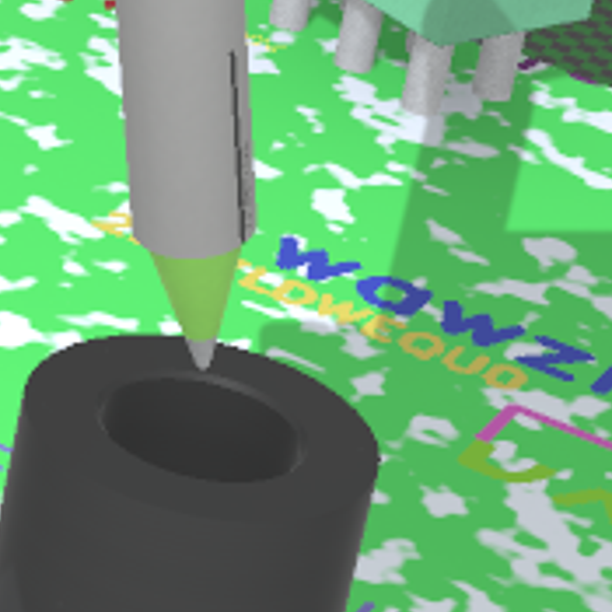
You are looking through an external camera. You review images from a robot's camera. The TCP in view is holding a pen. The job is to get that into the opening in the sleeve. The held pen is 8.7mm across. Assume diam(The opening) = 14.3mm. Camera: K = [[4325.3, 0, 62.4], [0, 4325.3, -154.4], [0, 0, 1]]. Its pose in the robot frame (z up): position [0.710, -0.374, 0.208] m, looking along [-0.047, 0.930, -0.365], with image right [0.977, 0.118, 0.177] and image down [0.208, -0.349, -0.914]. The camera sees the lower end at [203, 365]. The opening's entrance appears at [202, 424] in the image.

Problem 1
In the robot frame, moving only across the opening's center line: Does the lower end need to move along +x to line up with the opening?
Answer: yes

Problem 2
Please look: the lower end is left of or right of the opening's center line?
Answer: left

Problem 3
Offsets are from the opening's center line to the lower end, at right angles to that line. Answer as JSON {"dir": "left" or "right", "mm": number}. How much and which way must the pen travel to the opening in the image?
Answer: {"dir": "right", "mm": 0.8}

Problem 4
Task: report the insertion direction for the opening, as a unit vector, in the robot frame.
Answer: [0.00, 0.00, -1.00]

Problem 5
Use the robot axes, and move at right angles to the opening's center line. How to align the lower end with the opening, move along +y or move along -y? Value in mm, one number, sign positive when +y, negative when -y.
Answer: -3.1

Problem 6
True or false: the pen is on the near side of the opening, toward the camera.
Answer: False

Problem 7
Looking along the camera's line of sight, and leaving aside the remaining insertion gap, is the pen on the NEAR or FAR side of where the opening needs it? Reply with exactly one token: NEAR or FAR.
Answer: FAR

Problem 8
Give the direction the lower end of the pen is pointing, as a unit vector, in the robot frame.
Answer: [0.23, 0.13, -0.97]

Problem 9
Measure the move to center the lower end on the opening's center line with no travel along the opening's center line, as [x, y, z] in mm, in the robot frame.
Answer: [0.8, -3.1, 0.0]

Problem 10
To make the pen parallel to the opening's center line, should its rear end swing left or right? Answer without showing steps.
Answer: right

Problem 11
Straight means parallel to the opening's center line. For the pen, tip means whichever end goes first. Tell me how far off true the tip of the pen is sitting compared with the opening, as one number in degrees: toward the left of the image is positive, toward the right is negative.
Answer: -13°

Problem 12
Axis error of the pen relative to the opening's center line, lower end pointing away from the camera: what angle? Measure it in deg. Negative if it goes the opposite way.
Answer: 8

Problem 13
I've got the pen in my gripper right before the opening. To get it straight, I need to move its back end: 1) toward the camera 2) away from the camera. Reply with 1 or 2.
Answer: 2
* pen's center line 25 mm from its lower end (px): [183, 59]
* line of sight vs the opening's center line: 61°
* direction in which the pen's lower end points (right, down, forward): [0.07, 0.88, 0.46]
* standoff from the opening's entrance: 3.0 mm
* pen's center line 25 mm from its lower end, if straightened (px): [272, 46]
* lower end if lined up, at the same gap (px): [210, 388]
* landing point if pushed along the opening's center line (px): [195, 401]
